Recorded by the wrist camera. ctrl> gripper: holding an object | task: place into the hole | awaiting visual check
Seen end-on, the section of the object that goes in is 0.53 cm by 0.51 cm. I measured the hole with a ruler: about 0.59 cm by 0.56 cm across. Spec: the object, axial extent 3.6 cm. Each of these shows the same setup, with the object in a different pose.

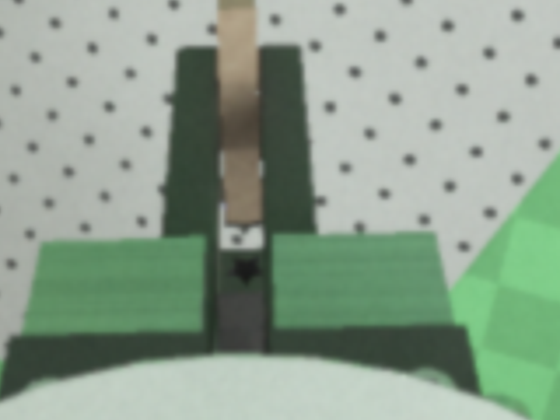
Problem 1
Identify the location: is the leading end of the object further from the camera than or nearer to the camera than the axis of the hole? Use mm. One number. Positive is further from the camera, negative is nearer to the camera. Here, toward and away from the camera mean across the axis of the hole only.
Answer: 0

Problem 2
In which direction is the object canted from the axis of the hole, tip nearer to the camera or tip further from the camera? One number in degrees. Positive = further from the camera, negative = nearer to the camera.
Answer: 0
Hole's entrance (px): (245, 269)
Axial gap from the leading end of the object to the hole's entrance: 8 mm

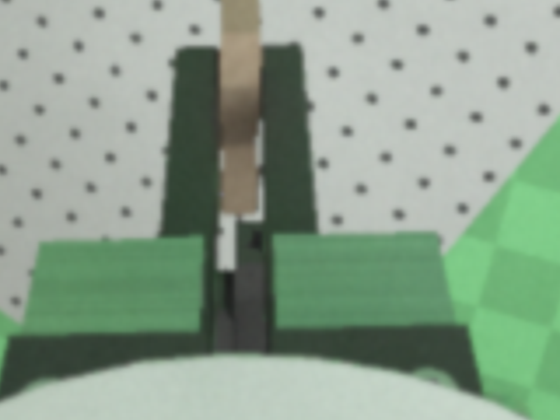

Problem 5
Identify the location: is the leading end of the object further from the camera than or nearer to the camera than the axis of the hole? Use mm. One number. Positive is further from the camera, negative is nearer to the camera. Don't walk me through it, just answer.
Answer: -2

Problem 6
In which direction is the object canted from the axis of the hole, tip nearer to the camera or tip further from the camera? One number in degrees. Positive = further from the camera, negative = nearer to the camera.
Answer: 7
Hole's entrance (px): (264, 241)
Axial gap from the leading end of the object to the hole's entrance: 8 mm

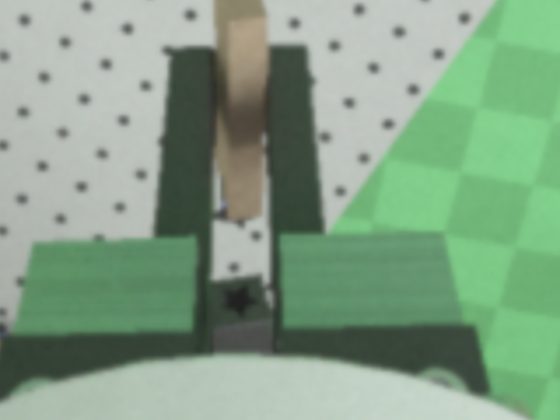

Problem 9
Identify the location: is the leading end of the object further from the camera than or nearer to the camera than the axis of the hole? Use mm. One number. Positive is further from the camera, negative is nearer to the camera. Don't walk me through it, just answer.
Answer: 0

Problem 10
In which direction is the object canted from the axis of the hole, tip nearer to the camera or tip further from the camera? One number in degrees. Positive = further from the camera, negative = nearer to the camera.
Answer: 0

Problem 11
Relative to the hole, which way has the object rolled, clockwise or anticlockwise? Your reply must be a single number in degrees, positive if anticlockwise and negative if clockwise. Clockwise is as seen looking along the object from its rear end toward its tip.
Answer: 0
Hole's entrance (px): (238, 299)
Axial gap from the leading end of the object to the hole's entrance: 16 mm

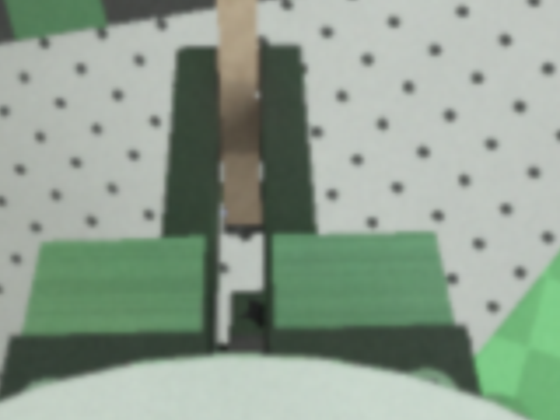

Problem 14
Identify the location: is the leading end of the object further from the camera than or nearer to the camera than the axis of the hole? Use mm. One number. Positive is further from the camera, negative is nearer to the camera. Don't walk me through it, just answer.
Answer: 2

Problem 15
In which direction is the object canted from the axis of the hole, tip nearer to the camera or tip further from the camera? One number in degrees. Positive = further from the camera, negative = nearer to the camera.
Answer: -3
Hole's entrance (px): (260, 311)
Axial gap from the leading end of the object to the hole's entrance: 11 mm
